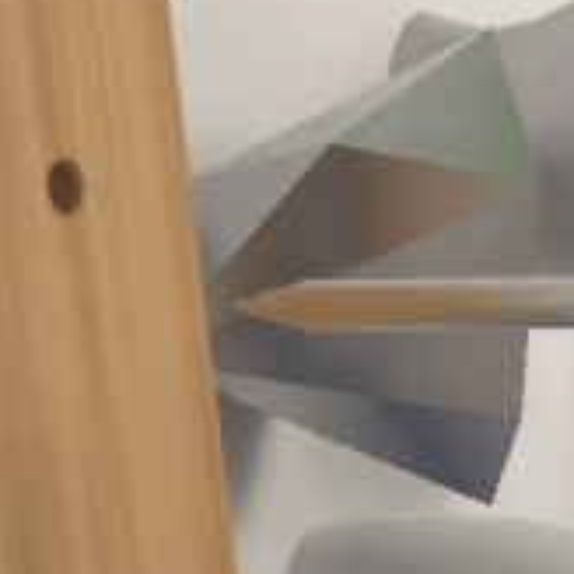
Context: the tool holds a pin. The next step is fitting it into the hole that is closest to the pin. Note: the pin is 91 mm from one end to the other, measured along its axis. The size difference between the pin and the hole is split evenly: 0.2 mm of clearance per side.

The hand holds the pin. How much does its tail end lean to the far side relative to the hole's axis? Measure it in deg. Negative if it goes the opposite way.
0.0
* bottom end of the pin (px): (236, 306)
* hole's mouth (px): (67, 188)
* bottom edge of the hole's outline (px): (69, 216)
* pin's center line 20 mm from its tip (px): (494, 304)
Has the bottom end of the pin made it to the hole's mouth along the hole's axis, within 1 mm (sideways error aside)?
no
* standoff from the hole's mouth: 12.9 mm
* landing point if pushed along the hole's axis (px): (76, 307)
